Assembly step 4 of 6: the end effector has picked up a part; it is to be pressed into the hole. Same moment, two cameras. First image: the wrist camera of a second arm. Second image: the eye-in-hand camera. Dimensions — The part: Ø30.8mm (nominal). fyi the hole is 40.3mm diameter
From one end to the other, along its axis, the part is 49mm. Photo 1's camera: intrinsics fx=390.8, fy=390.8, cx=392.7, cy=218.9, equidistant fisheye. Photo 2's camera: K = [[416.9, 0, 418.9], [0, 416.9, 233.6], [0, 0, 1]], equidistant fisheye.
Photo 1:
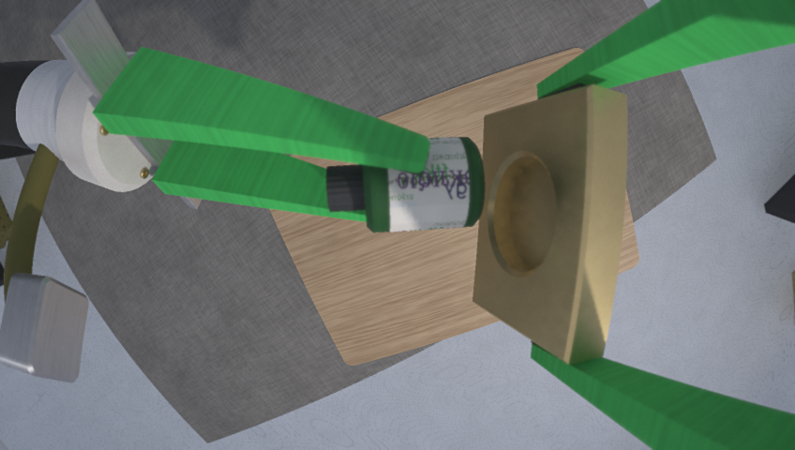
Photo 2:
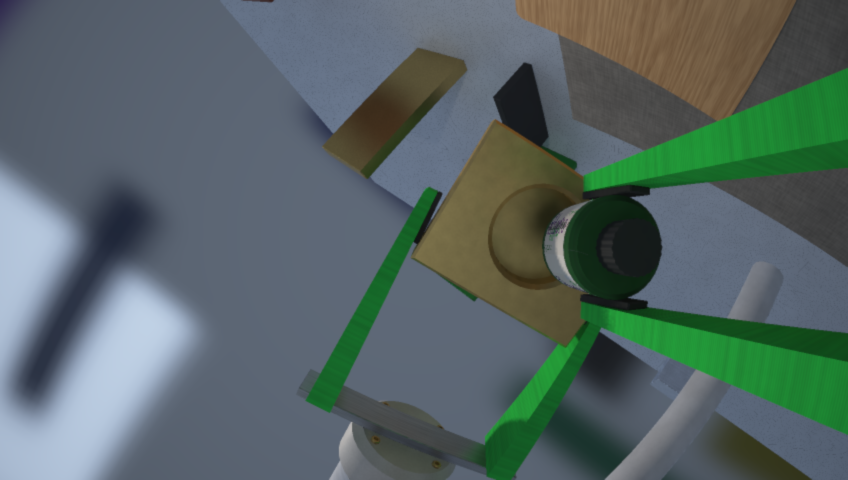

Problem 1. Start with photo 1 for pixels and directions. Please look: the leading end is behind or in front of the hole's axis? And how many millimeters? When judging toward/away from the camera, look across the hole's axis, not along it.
behind, 5.9 mm
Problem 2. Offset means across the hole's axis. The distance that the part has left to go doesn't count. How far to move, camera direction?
5.9 mm toward the camera.
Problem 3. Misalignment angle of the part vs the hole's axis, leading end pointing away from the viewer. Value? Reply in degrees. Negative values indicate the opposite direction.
-12
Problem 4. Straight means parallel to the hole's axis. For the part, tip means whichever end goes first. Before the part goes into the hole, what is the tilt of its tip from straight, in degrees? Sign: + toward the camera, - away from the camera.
+12°
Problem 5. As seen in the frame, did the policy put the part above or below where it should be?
Above
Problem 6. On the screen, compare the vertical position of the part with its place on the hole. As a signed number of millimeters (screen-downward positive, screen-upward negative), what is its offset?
-10.3 mm
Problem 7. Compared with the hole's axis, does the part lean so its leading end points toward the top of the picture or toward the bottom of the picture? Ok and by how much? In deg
up, 6°
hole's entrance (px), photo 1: (517, 213)
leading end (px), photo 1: (473, 181)
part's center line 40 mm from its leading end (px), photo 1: (356, 187)
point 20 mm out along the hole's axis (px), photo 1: (466, 212)
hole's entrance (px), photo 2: (541, 238)
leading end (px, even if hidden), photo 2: (580, 246)
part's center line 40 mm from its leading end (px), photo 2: (623, 247)
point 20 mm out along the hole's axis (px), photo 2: (553, 249)
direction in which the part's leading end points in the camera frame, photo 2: [0.06, 0.02, 1.00]
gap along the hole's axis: 14.9 mm
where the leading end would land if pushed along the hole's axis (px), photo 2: (569, 238)
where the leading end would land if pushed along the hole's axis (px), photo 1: (510, 184)
